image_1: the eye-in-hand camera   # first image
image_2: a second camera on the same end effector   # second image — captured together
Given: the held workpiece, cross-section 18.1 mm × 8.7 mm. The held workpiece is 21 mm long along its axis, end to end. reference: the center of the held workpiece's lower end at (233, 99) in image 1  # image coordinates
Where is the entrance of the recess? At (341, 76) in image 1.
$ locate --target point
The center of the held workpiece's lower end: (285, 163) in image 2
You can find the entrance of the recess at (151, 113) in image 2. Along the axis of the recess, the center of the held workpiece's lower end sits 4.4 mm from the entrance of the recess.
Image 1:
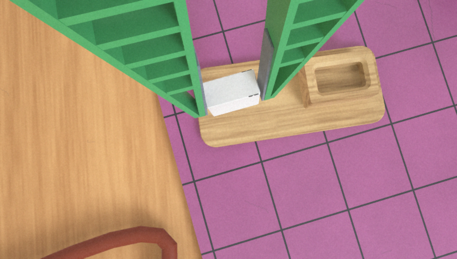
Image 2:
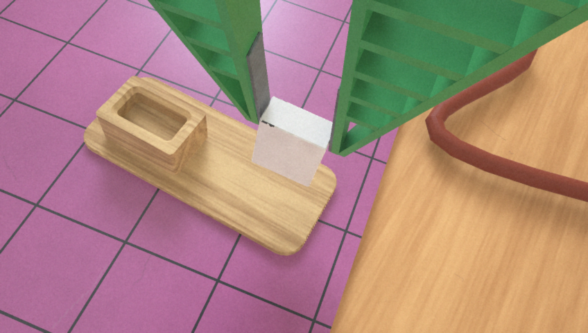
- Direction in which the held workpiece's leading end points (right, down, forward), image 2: [-0.19, 0.47, 0.86]
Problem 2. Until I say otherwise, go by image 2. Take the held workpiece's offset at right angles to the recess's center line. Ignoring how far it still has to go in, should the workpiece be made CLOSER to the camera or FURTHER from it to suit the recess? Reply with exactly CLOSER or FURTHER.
FURTHER
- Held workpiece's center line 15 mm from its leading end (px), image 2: (294, 135)
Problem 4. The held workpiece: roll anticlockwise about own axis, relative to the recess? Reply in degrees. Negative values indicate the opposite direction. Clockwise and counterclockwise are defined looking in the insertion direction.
6
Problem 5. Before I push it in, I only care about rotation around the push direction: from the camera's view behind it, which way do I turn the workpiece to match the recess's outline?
Clockwise
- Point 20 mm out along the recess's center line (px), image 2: (140, 68)
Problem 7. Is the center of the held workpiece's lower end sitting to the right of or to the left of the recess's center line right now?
Right
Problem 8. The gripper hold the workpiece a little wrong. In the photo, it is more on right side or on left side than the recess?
Right side
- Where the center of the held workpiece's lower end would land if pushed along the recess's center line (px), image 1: (232, 101)
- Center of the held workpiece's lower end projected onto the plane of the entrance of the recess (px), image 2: (284, 170)
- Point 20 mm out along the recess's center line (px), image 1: (360, 62)
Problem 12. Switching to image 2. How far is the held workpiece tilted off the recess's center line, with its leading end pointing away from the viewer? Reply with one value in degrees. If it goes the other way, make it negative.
3
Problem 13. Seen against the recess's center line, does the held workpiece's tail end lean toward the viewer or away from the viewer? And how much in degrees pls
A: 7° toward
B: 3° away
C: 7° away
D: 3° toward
D
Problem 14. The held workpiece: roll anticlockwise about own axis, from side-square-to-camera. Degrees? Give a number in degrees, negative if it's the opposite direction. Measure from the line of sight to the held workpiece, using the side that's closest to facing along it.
-7
